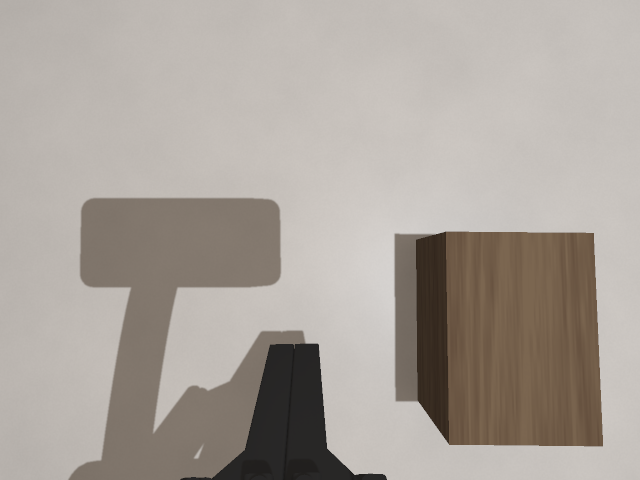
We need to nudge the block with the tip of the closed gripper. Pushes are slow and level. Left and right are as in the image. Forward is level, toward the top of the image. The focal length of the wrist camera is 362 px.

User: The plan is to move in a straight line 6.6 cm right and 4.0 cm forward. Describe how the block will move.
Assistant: It slides, and turns clockwise by about 30° (seen from above).
